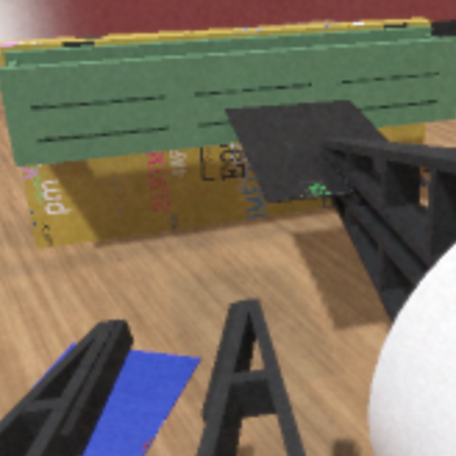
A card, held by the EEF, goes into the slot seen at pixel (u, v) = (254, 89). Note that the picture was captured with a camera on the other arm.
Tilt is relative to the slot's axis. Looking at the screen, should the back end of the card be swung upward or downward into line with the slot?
upward

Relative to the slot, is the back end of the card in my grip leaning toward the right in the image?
No

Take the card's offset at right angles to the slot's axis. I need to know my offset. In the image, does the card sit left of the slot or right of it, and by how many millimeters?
Right of it, 7.5 mm

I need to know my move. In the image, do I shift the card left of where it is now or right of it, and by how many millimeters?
Left of it, 7.5 mm

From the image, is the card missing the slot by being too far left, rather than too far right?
No
